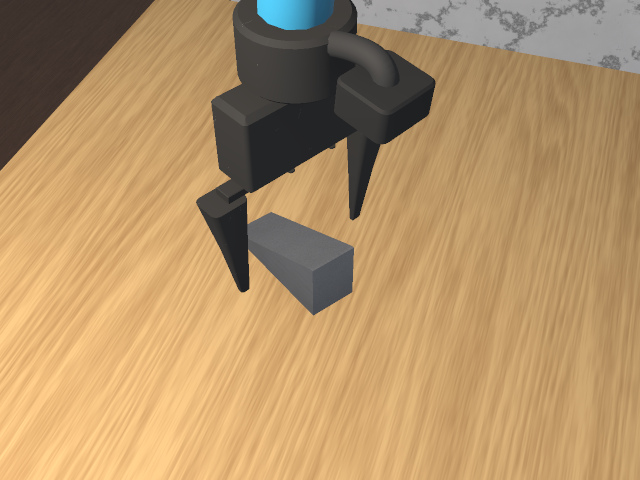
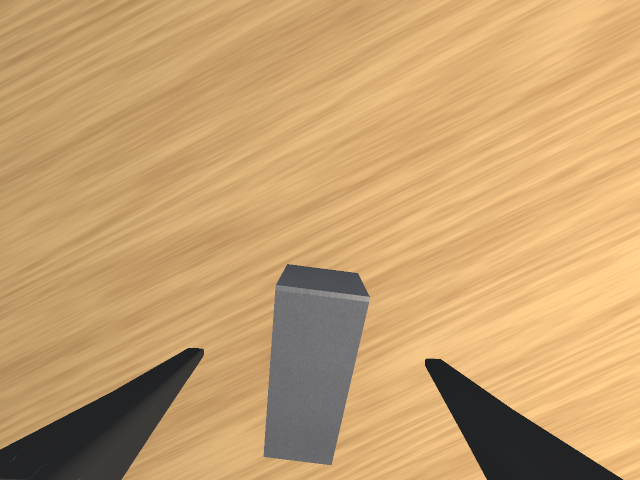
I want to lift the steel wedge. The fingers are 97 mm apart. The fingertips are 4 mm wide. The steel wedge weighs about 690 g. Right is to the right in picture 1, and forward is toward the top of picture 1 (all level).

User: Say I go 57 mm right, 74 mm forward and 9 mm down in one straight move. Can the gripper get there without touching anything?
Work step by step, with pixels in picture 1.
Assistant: Path of the gripper's tip: (301, 252) to (377, 190)
Height above the table: 24 mm to 15 mm
After 33 mm, a finger hits the steel wedge at (280, 254).
Answer: No
